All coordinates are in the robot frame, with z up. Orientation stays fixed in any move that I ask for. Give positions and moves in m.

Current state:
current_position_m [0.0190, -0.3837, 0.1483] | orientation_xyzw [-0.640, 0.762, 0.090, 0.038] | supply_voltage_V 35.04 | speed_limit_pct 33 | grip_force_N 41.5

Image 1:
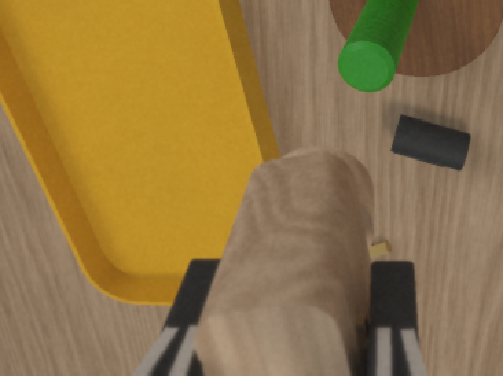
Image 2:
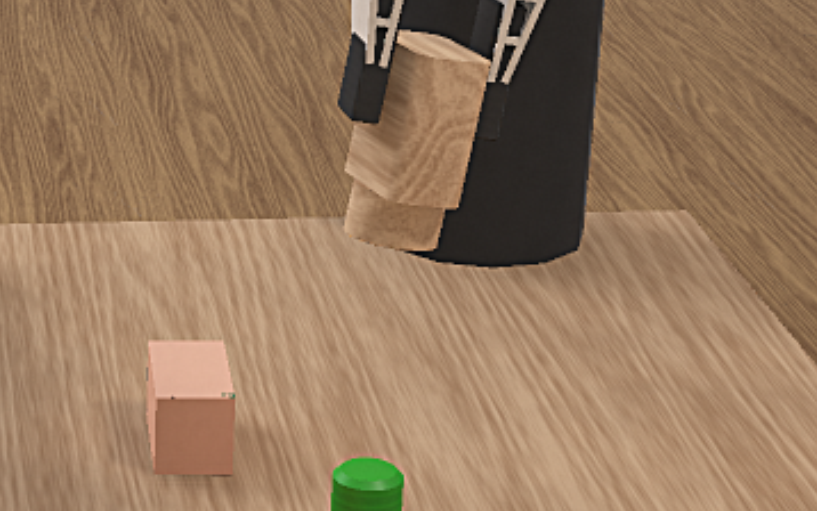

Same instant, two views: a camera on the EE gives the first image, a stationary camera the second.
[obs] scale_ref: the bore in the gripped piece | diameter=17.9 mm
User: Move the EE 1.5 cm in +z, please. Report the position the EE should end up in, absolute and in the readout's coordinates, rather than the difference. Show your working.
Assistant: Now at [0.0190, -0.3837, 0.1483]
Move by [0.0000, 0.0000, 0.0150]
x: 0.0190 + 0.0000 = 0.0190
y: -0.3837 + 0.0000 = -0.3837
z: 0.1483 + 0.0150 = 0.1633
Answer: [0.0190, -0.3837, 0.1633]
